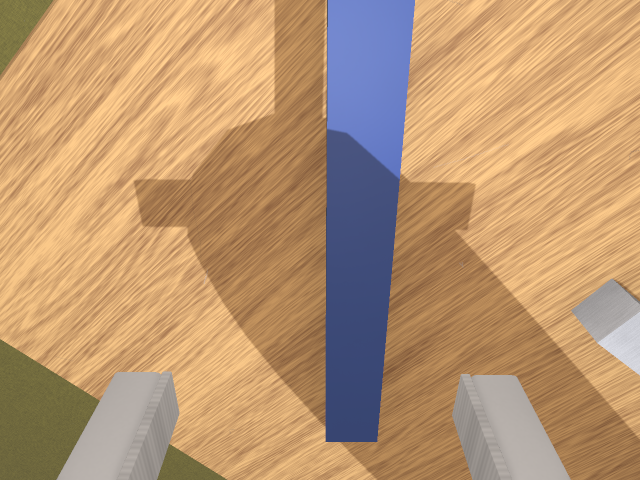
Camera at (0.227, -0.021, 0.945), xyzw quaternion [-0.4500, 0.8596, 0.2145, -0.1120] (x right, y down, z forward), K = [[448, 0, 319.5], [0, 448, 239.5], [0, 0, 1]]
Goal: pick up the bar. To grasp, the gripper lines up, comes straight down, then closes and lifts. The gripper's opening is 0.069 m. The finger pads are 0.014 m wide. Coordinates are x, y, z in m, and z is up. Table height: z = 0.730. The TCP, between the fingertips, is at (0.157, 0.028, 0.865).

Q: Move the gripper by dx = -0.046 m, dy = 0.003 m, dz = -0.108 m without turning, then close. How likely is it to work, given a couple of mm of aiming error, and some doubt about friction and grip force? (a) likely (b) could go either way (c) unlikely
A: c
